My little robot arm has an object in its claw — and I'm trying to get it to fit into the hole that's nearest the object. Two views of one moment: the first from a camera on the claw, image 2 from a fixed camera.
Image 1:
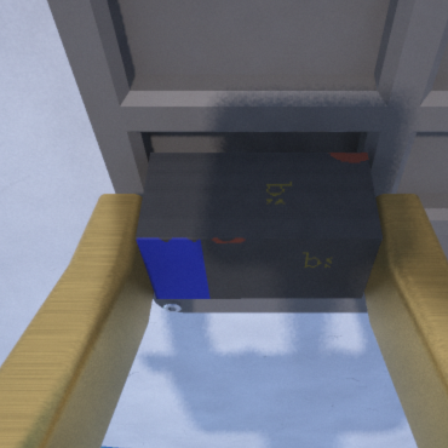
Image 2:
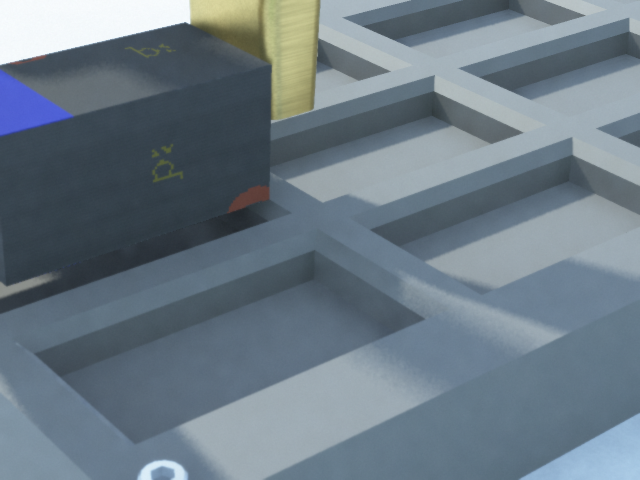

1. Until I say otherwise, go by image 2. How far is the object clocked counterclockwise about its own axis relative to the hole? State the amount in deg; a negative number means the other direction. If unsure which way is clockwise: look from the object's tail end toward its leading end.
0
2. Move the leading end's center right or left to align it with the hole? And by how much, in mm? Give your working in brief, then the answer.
Leading end at x=105, y=212, hole at x=98, y=223
Gap along the axis ≈ 1.8 mm
Pushed straight in, it lands at x=106, y=223
Its miss has a component of 7.9 px right
Scale that way ≈ 7.05 px/mm
Offset = 7.9 / 7.05 = 1.1 mm
Answer: left, 1.1 mm
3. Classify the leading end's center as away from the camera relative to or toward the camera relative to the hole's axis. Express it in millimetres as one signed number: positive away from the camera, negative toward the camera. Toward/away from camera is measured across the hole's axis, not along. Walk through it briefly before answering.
Image 2: leading end at x=105, y=212, hole at x=98, y=223
Image 1: leading end at x=258, y=188, hole at x=254, y=180
Let g be the gap along the axis, d the offset away from image 2's camera, and s the offset to the right in image 2
s ≈ 1.1 mm
In image 2 it looks 1.6 mm out along the axis: 0.88 g + 0.47 d = 1.6
In image 1 it looks 1.7 mm out along the axis: 0.73 g - 0.6 d + 0.34 s = 1.7
Solving: g = 1.8 mm, d = 0.0 mm
Answer: 0.0
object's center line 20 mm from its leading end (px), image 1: x=259, y=266
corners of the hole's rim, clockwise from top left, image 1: x=139, y=139, x=368, y=139, x=350, y=215, x=158, y=215
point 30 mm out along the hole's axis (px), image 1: x=253, y=302
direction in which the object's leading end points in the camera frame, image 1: [0.00, -0.82, 0.57]
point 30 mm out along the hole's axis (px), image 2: x=88, y=24
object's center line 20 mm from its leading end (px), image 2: x=99, y=81
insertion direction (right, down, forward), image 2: [-0.03, 0.88, 0.48]
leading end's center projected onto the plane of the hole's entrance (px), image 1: x=258, y=182
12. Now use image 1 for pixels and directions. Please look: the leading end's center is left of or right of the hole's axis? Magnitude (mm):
right, 1.0 mm
